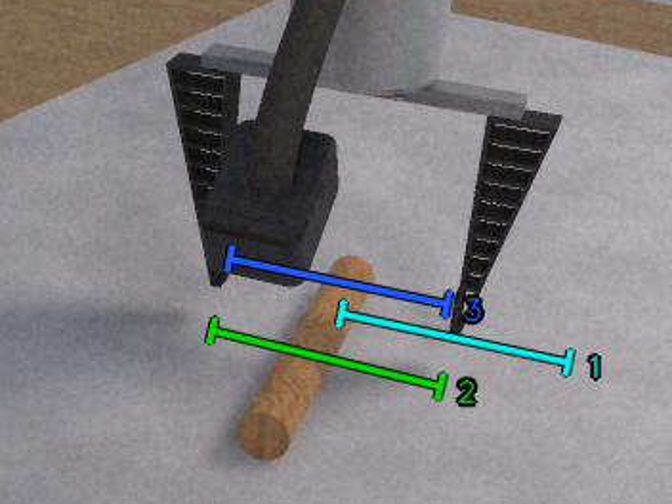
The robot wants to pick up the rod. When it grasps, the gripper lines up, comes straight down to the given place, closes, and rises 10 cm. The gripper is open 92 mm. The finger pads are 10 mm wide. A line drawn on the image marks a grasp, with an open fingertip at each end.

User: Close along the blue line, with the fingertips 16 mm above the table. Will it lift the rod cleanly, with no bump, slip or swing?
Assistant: No
